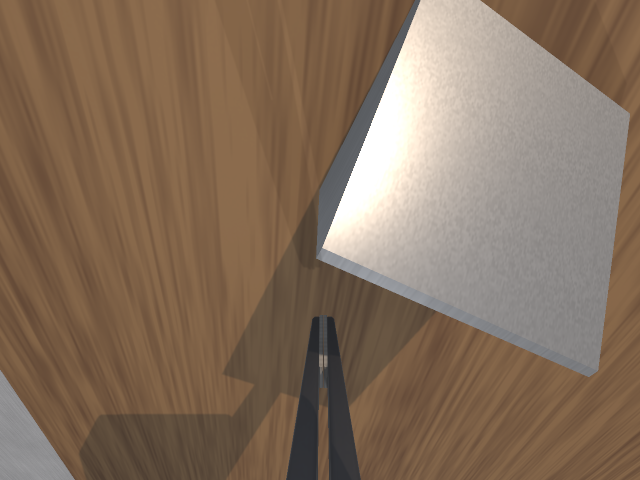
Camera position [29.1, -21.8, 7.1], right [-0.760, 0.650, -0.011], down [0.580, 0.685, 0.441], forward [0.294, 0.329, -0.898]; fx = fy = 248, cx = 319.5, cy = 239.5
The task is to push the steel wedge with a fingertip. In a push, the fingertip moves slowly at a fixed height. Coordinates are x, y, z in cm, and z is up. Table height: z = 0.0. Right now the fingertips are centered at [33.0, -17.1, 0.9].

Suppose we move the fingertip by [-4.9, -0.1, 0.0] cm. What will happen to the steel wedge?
It slides, and turns counterclockwise by about 20° (seen from above).
